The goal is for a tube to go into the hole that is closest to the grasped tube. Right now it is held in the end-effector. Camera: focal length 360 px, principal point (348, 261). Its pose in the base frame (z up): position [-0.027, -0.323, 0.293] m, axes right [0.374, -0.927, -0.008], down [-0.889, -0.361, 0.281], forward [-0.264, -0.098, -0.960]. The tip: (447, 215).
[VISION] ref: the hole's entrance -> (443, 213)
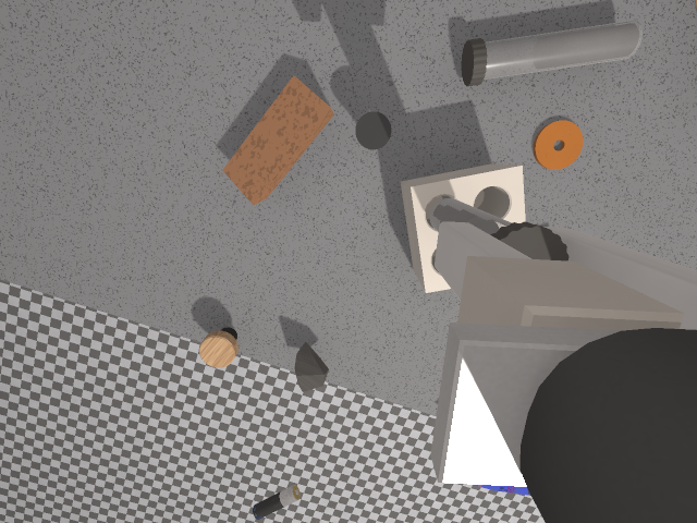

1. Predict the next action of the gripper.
It's lined up and straight, so guide it straight in.
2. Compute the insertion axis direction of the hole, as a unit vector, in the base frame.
[0.00, 0.00, -1.00]
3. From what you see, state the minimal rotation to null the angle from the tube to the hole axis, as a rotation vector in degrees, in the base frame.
[0, 0, 0]
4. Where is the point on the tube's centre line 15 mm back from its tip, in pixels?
(453, 219)
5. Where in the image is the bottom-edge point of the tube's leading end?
(446, 231)
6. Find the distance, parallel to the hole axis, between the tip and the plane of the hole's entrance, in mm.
Hard to tell at this size: probably 1 to 27 mm. A closer look would settle it.
